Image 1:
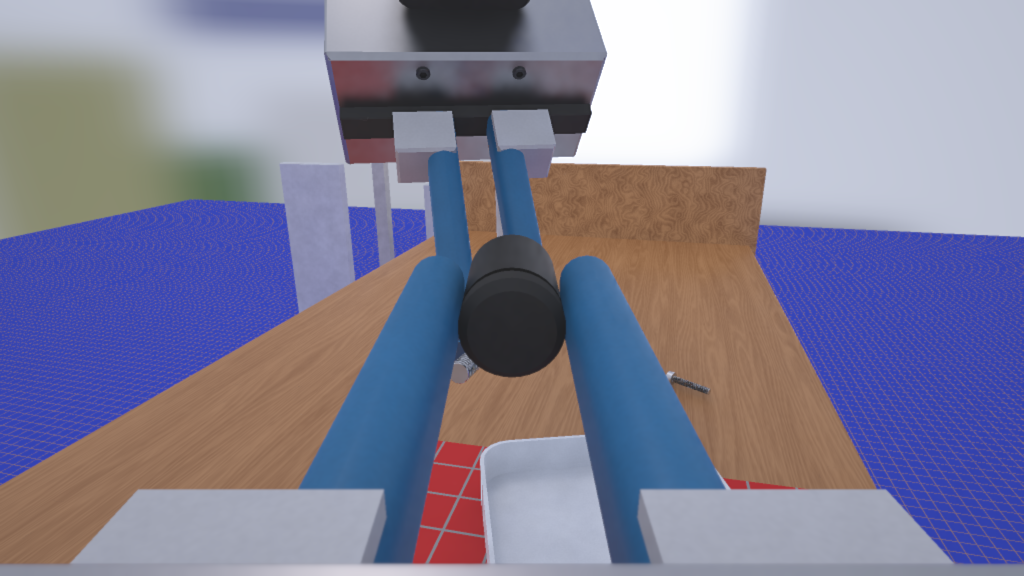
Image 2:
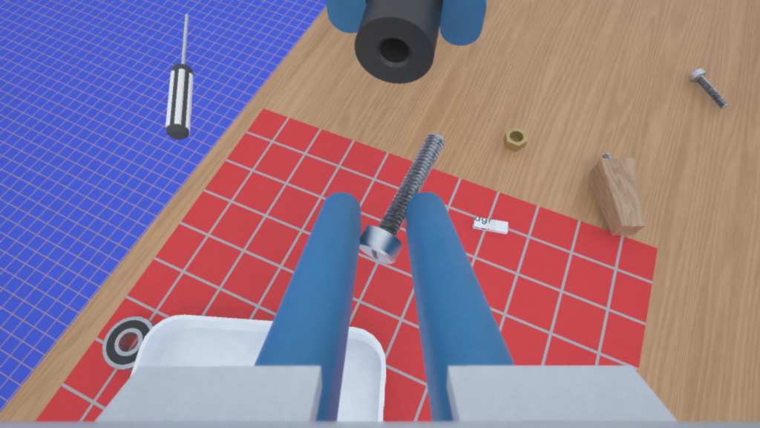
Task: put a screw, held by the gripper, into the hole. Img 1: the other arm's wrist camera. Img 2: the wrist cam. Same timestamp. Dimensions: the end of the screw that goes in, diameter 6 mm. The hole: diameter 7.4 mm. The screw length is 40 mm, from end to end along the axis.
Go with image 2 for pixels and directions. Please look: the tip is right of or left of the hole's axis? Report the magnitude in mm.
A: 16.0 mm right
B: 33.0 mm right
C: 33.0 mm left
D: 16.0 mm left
A

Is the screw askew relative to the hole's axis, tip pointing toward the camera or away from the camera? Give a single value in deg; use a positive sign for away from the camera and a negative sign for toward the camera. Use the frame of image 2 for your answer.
-9

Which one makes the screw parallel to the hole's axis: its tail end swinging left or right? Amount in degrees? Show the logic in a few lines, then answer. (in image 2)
Tip at (436, 139)
30 mm back along its center line: (391, 223)
If it were straight, that would be at (422, 227)
The difference has a component of 30.7 px left
At about 3.68 px/mm, that's 30.7 / 3.68 = 8.3 mm
Its tail end leans asin(8.3 / 30) = 16° that way, so its tip points right
Final answer: Right, 16 deg

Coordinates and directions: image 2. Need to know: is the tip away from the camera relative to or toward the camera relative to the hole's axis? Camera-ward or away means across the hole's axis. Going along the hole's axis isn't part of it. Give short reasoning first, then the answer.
Image 2: tip at (436, 139), hole at (393, 53)
Image 1: tip at (458, 373), hole at (511, 275)
Let g be the gap along the axis, d the offset away from image 2's camera, and s the offset to the right in image 2
s ≈ 16.0 mm
In image 2 it looks 20.0 mm out along the axis: 0.66 g + 0.75 d - 0.08 s = 20.0
In image 1 it looks -25.1 mm out along the axis: 0.32 g - 0.94 d - 0.08 s = -25.1
Solving: g = 2.5 mm, d = 26.2 mm
Final answer: Away
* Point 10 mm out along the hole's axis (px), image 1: (511, 263)
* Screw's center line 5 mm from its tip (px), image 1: (465, 366)
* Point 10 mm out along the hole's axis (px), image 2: (386, 81)
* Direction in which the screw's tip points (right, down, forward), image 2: [0.46, -0.83, 0.31]
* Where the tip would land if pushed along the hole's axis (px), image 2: (437, 132)
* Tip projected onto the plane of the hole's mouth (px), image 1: (457, 378)
